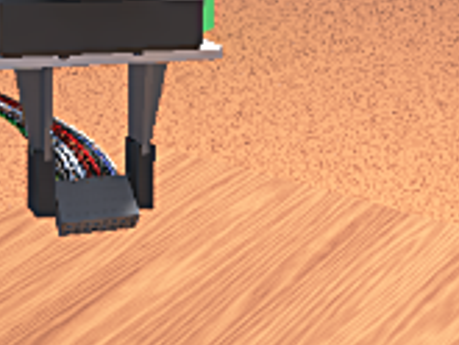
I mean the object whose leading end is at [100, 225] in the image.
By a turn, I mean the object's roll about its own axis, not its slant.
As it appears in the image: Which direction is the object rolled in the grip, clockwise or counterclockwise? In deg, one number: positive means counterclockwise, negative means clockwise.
0
